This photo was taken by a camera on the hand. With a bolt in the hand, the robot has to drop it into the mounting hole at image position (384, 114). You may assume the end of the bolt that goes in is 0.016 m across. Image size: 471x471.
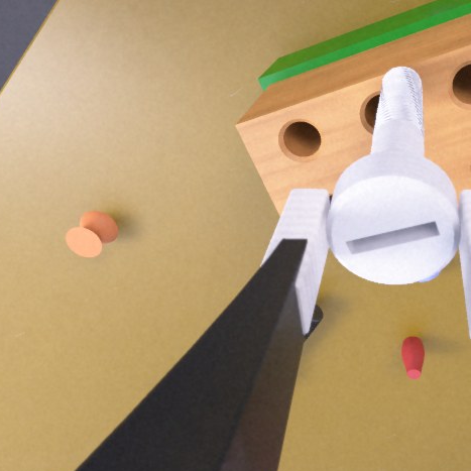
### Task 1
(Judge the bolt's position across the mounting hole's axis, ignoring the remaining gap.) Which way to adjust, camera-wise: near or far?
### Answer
Far.

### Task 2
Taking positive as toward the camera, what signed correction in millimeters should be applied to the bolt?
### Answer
-12.9 mm

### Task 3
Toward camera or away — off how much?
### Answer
12.9 mm toward the camera.

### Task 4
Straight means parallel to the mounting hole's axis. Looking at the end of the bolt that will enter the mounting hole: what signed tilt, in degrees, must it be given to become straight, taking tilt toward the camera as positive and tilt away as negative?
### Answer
-4.7°

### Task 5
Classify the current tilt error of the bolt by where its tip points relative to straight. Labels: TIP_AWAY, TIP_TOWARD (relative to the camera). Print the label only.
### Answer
TIP_TOWARD

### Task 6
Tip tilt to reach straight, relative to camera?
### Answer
4.7° away from the camera.

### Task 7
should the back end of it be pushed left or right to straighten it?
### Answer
right

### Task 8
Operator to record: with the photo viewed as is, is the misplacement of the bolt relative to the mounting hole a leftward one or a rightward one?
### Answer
Rightward

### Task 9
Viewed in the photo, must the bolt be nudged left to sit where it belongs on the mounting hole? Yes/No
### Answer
Yes

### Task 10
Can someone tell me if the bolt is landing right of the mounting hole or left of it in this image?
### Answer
It's landing right of it.
